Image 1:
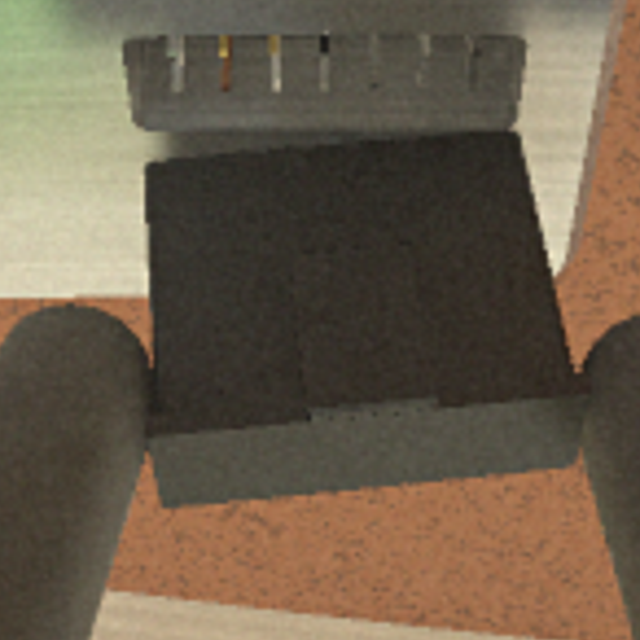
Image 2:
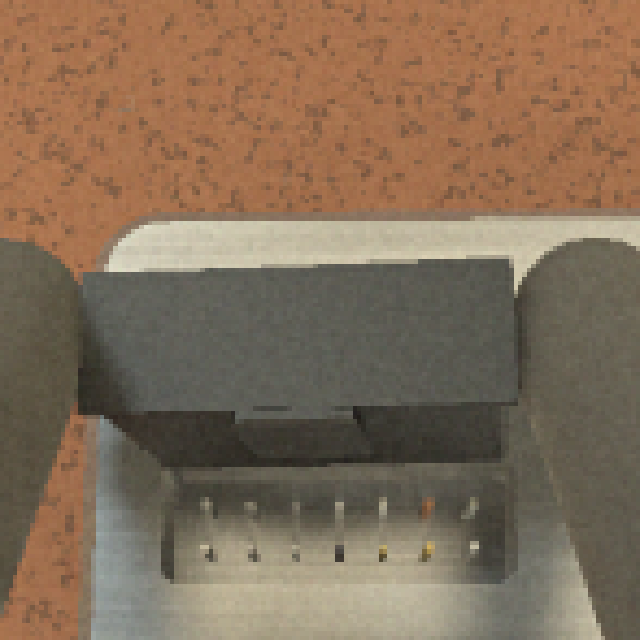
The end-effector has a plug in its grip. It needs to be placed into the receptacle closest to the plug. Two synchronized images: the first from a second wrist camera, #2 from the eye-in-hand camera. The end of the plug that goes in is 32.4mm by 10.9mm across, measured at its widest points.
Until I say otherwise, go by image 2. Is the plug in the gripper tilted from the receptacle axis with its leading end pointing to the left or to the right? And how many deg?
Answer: Right, 6 degrees
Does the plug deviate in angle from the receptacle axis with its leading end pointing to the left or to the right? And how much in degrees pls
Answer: Right, 6 degrees
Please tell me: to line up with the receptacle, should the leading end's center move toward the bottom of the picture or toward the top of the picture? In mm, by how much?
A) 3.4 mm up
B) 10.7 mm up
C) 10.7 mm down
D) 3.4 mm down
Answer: C
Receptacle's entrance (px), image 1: (324, 83)
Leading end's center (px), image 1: (333, 182)
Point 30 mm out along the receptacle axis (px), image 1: (323, 388)
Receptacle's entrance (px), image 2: (339, 524)
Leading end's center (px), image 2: (332, 409)
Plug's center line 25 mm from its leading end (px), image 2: (297, 344)
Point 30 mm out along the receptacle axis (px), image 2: (339, 473)
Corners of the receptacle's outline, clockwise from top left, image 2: (163, 463), (515, 461), (518, 582), (161, 583)
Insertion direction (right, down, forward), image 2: [0.05, 0.36, 0.93]
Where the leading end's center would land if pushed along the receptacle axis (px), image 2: (332, 413)
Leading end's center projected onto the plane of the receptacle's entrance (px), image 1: (333, 166)
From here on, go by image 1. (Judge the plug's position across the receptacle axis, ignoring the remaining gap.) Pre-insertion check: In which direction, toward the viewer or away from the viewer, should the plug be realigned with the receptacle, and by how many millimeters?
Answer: Toward the viewer, 10.6 mm
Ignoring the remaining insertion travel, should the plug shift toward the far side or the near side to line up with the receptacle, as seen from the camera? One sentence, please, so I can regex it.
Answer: It should shift toward the near side.
